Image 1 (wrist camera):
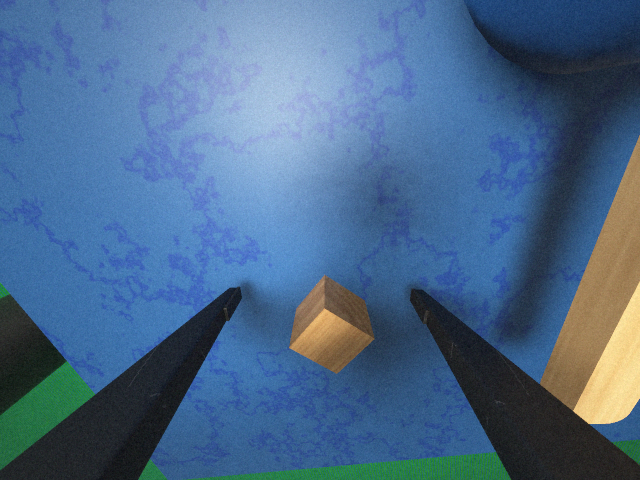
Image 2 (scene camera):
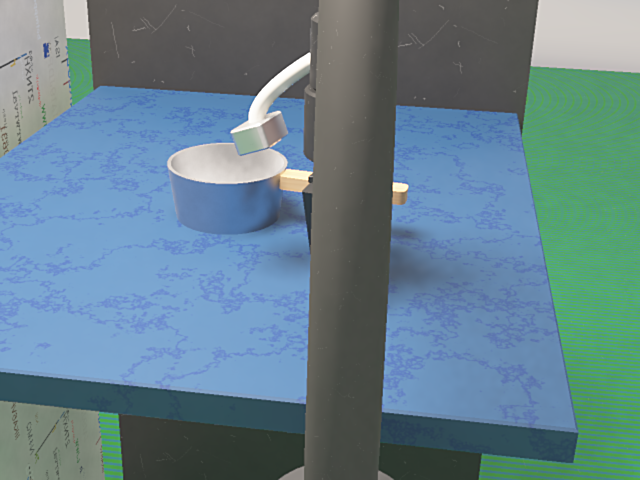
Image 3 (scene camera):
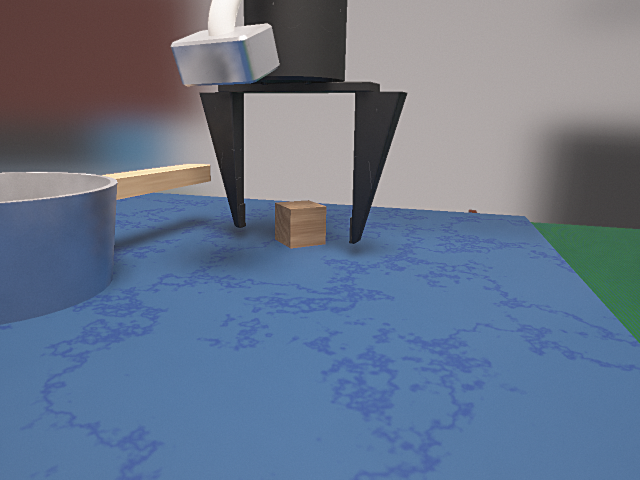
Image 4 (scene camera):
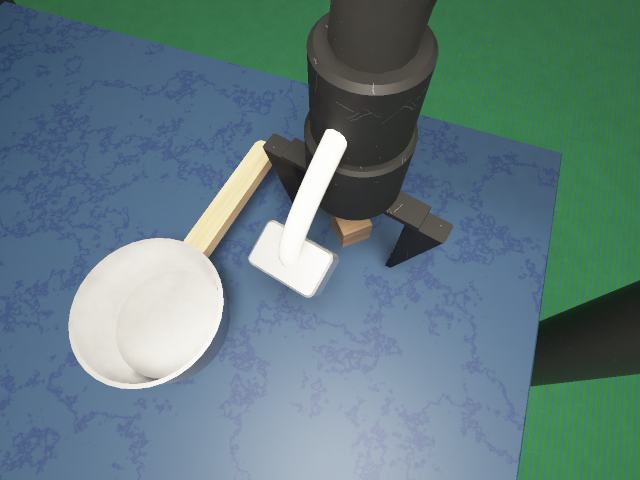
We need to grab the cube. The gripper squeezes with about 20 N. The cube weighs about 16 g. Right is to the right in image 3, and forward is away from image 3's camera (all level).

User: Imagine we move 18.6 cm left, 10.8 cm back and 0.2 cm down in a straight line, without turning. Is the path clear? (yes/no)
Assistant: no
